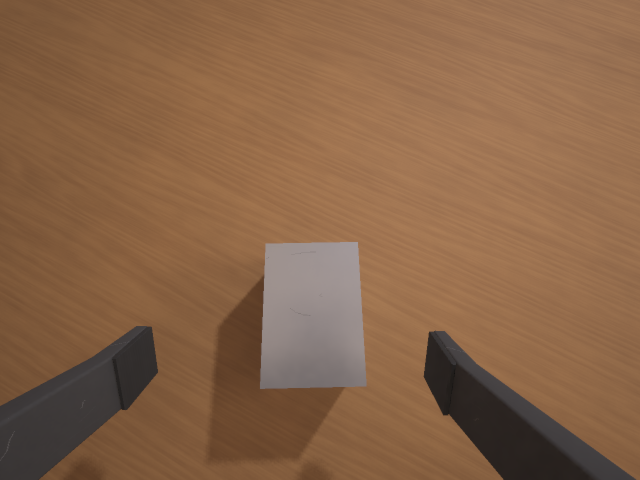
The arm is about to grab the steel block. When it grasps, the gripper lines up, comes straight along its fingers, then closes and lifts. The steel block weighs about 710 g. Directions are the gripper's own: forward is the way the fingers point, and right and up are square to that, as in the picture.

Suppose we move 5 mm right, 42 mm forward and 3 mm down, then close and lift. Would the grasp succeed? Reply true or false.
true

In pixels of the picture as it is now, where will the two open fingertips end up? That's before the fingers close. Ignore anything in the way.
(214, 302) and (403, 305)

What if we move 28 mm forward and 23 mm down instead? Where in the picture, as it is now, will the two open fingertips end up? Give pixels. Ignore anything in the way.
(195, 356) and (399, 359)

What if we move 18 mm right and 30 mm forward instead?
(233, 309) and (441, 312)
